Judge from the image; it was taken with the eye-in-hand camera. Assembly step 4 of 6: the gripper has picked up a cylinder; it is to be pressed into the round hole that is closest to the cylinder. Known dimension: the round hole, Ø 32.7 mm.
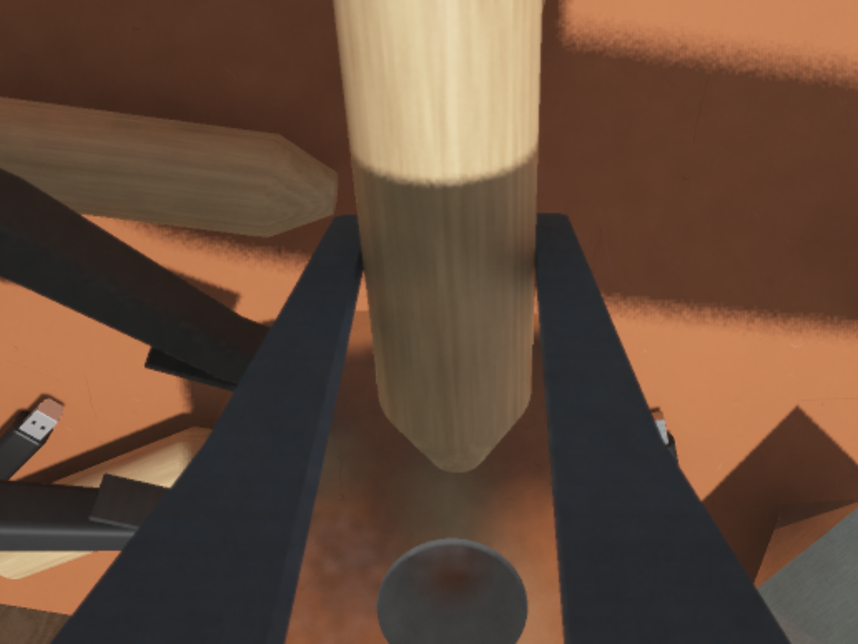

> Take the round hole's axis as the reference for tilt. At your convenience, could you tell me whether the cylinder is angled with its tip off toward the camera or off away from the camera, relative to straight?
Away

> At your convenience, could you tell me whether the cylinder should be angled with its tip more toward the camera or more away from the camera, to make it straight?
Toward

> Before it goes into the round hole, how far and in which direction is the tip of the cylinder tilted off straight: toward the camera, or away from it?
1.8° away from the camera

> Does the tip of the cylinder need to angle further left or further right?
Further left

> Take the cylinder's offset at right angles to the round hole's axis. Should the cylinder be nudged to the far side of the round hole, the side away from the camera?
No

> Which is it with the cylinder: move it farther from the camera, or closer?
Move it closer to the camera, 6.3 mm.
